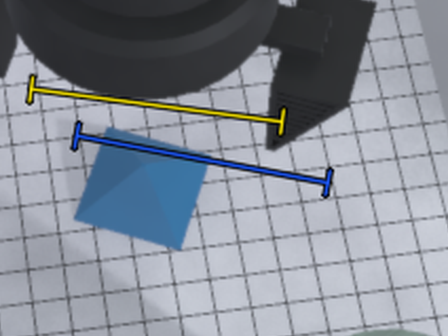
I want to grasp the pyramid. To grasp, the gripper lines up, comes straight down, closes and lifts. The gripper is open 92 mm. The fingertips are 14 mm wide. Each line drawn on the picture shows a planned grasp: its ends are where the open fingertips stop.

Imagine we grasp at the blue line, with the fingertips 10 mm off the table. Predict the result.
It slips out of the fingers as they lift.
